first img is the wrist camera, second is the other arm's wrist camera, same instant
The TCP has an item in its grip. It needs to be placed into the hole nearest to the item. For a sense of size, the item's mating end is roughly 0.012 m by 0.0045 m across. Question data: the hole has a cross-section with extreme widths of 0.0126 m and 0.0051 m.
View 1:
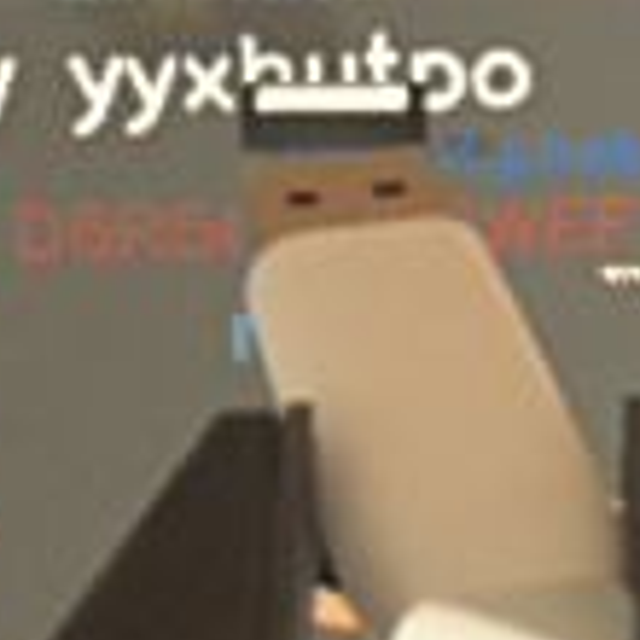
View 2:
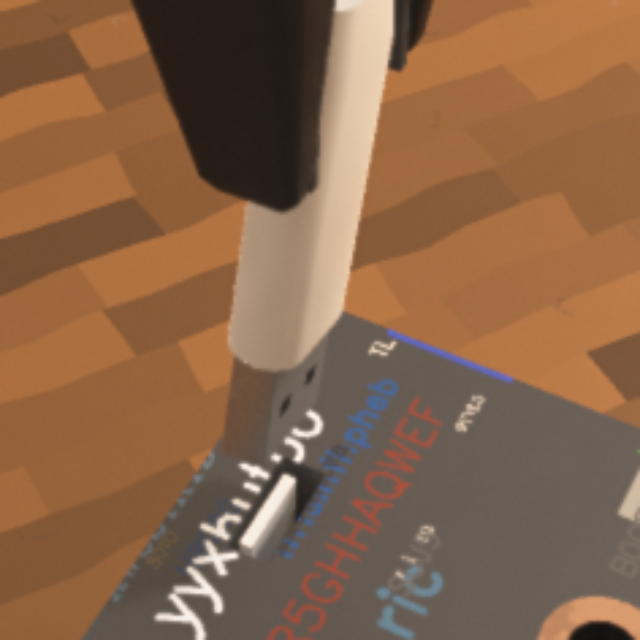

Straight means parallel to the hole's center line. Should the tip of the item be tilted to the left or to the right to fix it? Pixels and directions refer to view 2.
The tip should be tilted to the right.
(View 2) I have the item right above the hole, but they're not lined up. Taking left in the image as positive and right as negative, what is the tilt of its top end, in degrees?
-6°
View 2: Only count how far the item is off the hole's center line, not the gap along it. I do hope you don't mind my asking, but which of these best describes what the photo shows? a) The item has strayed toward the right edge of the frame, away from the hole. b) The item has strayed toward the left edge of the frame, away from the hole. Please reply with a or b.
b
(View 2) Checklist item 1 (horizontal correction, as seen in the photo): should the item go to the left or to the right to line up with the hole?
Right
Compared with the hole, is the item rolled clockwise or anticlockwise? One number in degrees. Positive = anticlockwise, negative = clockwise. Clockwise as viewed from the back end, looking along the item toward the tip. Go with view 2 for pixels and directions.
0
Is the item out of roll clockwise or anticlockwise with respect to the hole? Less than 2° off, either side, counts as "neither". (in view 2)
neither
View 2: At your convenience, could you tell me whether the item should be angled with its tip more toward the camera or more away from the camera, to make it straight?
Away
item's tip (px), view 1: [329, 185]
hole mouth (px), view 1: [332, 116]
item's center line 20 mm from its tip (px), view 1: [395, 345]
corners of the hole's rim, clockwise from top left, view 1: [235, 82], [427, 79], [428, 150], [239, 152]
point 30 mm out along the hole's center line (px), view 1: [313, 342]
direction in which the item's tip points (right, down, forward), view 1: [-0.22, -0.51, 0.83]
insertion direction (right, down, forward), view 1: [-0.01, -0.52, 0.86]
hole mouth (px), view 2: [276, 509]
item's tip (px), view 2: [269, 426]
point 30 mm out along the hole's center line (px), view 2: [280, 311]
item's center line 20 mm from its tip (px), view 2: [296, 258]
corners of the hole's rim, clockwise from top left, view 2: [282, 455], [326, 474], [269, 565], [223, 544]
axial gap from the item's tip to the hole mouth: 12.4 mm
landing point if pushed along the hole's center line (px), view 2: [268, 502]
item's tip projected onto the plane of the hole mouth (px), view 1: [336, 101]
